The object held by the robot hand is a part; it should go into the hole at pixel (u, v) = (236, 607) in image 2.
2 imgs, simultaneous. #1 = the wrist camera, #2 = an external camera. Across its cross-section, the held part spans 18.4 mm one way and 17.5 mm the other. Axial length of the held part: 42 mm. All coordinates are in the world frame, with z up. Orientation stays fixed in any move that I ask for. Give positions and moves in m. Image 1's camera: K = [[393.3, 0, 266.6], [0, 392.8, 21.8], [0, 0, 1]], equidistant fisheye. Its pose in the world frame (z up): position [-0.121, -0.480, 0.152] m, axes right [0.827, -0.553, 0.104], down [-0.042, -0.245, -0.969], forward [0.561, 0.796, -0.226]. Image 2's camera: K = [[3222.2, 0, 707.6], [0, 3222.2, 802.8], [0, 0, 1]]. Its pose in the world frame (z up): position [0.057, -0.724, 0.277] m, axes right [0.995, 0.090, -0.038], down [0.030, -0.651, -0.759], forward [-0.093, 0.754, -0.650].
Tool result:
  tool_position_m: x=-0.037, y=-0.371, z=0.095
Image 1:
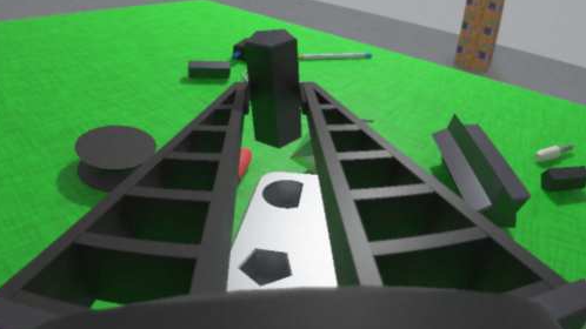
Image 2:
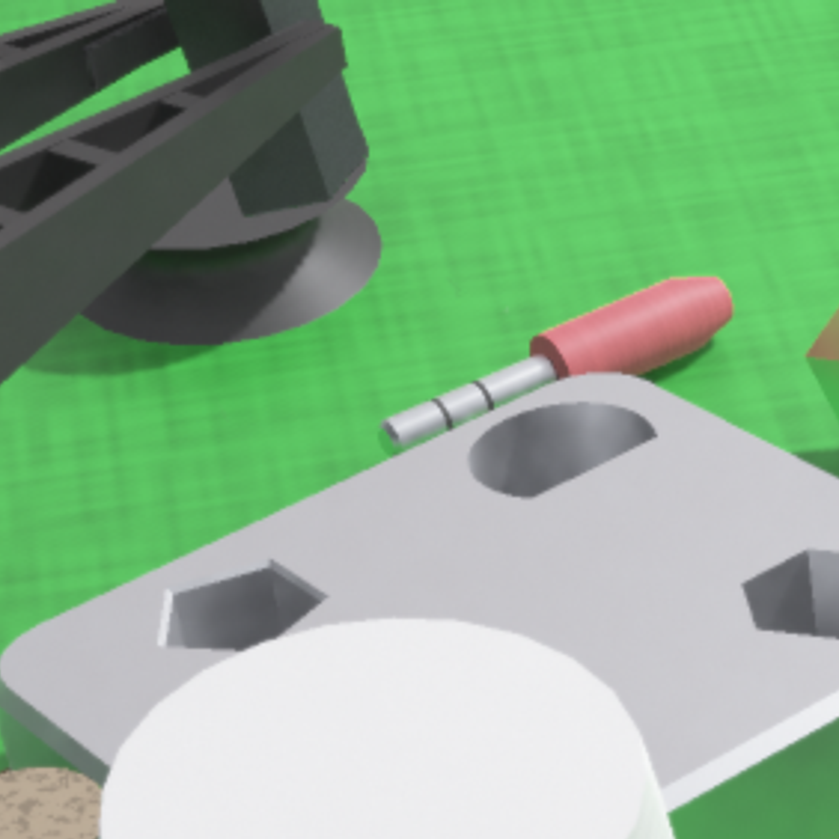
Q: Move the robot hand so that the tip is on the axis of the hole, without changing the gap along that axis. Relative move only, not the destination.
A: x=-0.015, y=-0.014, z=0.000
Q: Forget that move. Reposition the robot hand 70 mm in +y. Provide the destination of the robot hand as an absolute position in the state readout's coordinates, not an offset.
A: x=-0.037, y=-0.301, z=0.095
